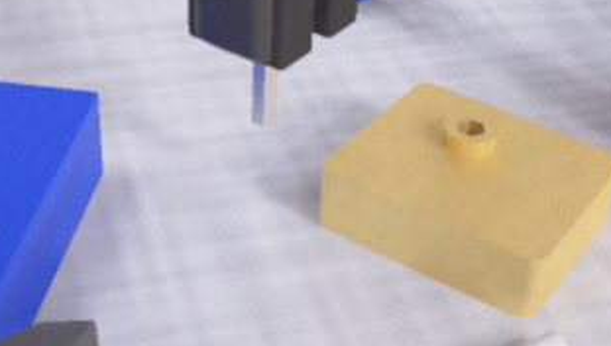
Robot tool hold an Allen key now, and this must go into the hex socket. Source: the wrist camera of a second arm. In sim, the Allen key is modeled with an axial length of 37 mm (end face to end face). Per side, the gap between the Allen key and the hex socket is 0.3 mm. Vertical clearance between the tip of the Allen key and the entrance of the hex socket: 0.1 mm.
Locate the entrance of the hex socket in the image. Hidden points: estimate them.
(470, 127)

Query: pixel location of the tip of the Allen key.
(264, 120)

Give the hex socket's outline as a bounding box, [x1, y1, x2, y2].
[457, 119, 484, 136]

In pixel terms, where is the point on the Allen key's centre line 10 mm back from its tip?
(266, 74)

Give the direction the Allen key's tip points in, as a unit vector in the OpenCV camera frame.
[-0.10, 0.83, 0.55]

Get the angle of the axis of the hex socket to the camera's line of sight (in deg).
57 degrees

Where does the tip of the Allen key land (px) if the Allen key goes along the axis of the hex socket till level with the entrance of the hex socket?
(264, 121)

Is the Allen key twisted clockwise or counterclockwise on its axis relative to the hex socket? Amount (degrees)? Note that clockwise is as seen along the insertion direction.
Can't tell exactly from this view: somewhere between 6 degrees clockwise and 24 degrees counterclockwise. I'd look again from closer, or from another side.

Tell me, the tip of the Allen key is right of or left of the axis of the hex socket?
left

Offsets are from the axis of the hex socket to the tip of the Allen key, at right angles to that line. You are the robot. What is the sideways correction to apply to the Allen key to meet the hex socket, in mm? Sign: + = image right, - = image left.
+38.7 mm

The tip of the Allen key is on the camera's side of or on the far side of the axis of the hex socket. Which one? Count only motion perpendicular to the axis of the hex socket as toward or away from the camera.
camera's side

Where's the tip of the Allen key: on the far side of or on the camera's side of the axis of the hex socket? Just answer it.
camera's side

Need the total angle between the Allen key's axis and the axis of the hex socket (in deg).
0 degrees
